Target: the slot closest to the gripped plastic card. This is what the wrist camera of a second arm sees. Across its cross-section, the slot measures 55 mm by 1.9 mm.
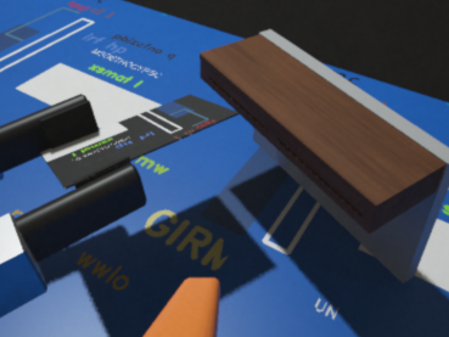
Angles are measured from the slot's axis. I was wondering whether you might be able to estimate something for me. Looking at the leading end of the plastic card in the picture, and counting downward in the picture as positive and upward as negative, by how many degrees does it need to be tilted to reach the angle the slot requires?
+2°
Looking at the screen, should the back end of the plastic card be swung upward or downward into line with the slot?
upward
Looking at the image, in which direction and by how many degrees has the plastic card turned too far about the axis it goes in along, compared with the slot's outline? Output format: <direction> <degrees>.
counterclockwise 21
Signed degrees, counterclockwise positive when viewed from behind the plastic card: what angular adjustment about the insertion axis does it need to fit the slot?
-21
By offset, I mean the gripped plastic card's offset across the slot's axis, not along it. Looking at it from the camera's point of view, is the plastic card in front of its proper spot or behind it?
behind
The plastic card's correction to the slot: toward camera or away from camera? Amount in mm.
Toward camera, 9.6 mm.
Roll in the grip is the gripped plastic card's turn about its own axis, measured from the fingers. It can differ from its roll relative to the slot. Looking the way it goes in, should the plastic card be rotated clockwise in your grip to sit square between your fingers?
Yes
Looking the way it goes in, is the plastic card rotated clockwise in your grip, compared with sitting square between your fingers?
No
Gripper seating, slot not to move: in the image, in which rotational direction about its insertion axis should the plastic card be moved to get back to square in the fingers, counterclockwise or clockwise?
Clockwise
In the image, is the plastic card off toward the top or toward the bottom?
Top
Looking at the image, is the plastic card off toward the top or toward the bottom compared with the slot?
It's off toward the top of the image.
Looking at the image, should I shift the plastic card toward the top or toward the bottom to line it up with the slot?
Shift it toward the bottom of the image.
